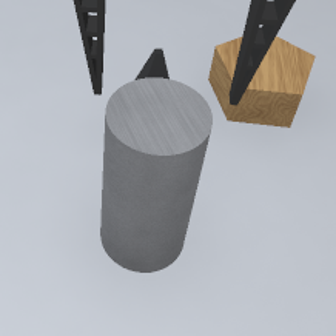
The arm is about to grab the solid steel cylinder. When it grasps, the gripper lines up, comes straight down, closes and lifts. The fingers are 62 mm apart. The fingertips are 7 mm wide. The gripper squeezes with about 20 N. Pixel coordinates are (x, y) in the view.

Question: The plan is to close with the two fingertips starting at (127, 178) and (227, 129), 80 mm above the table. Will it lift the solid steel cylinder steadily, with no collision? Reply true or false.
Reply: false
